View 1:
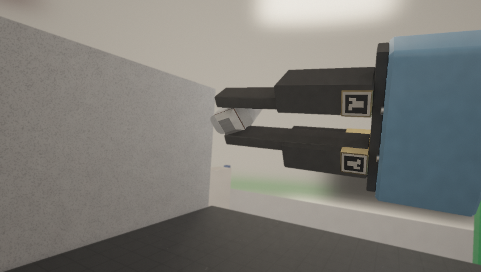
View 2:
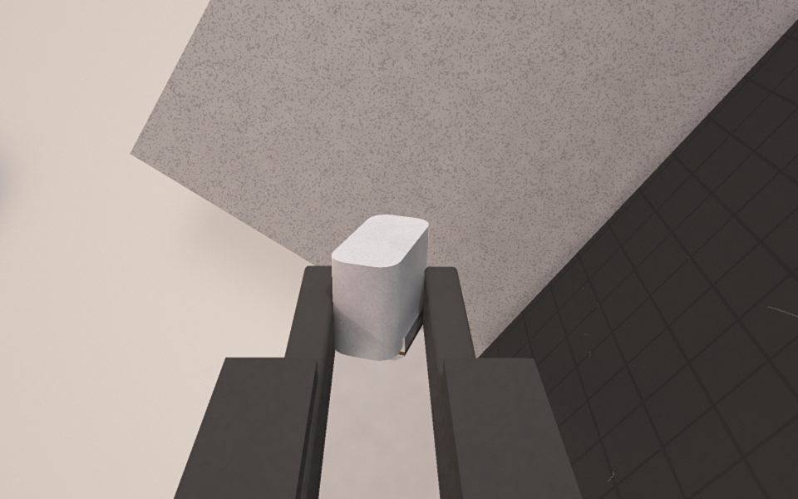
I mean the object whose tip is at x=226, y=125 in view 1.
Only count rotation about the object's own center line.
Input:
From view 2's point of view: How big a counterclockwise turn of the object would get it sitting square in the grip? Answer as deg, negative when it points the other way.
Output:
19
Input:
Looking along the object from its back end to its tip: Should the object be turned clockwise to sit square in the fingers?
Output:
no
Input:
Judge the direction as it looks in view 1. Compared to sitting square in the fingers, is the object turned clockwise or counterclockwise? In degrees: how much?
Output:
counterclockwise, 19°
